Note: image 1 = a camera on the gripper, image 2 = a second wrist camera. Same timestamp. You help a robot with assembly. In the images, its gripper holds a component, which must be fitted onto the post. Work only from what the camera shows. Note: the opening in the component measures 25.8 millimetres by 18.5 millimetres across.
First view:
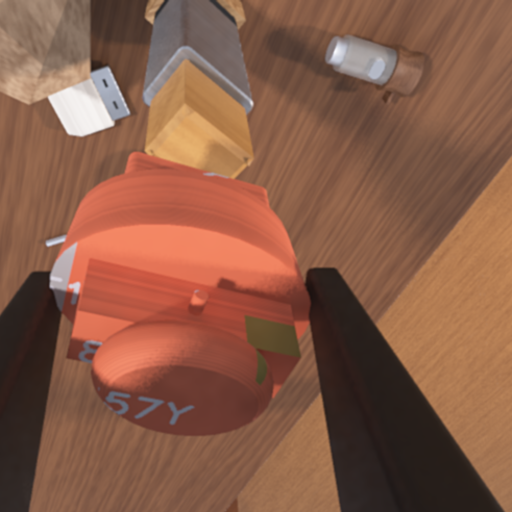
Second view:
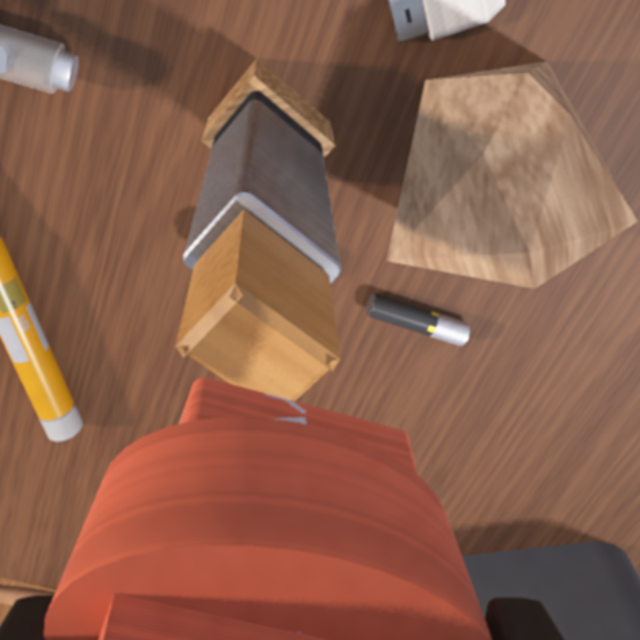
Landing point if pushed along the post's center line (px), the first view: [185, 157]
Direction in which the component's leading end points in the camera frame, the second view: [0.00, -0.49, 0.87]
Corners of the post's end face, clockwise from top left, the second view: [235, 290], [339, 365], [278, 420], [176, 352]
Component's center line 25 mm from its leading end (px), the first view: [184, 283]
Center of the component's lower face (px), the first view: [185, 213]
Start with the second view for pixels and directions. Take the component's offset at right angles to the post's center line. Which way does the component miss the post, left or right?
right
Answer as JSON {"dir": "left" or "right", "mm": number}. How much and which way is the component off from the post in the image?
{"dir": "right", "mm": 3.9}
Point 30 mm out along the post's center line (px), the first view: [201, 221]
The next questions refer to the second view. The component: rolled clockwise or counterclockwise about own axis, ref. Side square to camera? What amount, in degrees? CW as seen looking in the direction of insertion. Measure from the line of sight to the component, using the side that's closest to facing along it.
18° clockwise
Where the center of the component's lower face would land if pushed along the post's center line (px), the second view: [279, 360]
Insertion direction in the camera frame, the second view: [0.00, -0.49, 0.87]
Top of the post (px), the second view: [257, 359]
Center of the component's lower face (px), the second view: [278, 465]
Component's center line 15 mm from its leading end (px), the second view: [278, 547]
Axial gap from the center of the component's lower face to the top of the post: 27.0 mm
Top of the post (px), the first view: [199, 158]
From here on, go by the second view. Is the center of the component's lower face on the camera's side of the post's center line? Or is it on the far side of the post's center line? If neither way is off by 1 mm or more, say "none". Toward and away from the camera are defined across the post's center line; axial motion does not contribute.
none
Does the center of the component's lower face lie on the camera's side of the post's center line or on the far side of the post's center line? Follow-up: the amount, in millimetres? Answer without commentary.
0.2 mm to the far side
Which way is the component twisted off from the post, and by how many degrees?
Counterclockwise, 22°
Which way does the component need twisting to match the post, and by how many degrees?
Clockwise, 22°
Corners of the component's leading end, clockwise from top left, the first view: [131, 149], [268, 188], [230, 267], [107, 237]
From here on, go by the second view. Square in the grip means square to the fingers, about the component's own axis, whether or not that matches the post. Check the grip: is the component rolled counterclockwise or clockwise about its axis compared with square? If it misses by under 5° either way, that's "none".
Clockwise
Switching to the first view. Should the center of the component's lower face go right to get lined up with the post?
Yes
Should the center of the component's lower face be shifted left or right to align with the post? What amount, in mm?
3.9 mm right
